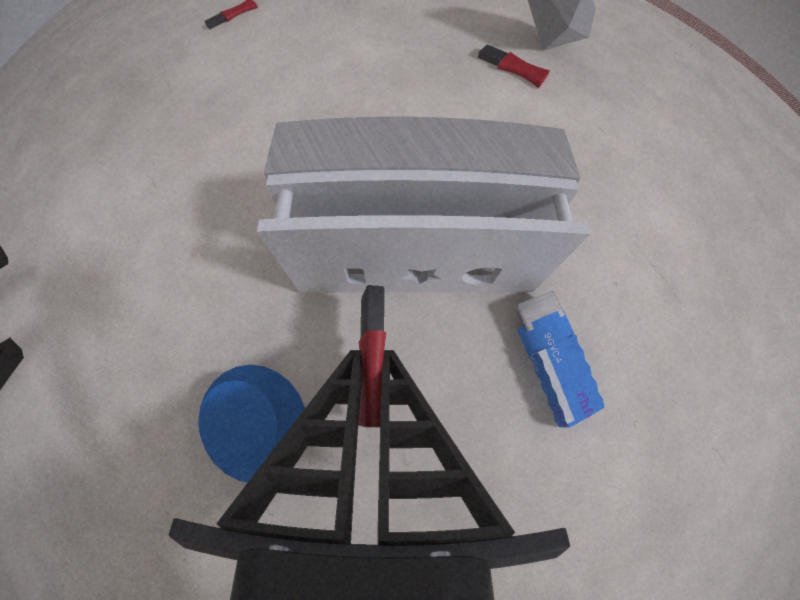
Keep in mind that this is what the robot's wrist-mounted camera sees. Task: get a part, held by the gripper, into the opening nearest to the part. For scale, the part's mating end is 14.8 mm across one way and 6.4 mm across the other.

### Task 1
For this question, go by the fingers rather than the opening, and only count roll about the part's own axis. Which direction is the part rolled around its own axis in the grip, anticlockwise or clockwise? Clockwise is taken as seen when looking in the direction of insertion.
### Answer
clockwise
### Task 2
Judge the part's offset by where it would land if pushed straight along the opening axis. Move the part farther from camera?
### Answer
Yes
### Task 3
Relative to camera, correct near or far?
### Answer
Far
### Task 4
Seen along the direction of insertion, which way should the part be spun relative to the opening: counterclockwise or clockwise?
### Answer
It should be spun counterclockwise.
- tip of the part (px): (372, 291)
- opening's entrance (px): (355, 276)
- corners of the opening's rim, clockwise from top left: (343, 268), (363, 268), (366, 283), (348, 283)
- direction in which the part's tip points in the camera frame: [-0.01, -0.95, 0.31]
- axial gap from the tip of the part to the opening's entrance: 7.7 mm
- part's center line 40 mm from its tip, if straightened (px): (371, 400)
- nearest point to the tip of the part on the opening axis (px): (354, 295)
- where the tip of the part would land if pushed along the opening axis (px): (372, 272)
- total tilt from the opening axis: 0°
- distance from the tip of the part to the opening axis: 8.0 mm
